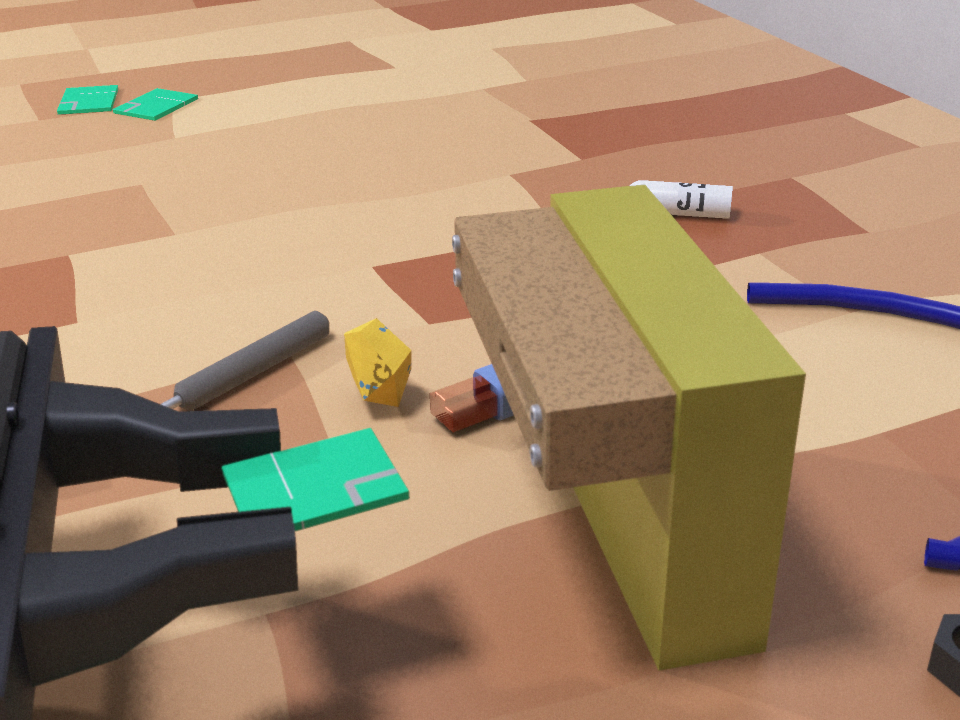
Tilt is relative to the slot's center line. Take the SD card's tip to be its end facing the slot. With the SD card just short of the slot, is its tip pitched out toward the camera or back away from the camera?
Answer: Back away from the camera

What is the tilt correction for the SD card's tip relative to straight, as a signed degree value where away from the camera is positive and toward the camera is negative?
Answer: -8°

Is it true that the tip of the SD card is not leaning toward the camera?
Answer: Yes

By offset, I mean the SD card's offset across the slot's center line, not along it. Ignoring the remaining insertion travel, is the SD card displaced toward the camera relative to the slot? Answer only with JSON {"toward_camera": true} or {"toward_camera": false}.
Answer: {"toward_camera": false}

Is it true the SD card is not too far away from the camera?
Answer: No

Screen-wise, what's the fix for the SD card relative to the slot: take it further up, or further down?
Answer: Take it further up on the screen.

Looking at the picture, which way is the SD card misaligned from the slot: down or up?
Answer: Down

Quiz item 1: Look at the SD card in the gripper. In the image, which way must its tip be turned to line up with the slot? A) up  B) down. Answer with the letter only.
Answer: B

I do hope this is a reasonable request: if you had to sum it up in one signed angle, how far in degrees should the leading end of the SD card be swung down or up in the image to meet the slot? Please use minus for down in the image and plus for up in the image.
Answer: -7°

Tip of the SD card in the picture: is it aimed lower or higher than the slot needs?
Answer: higher
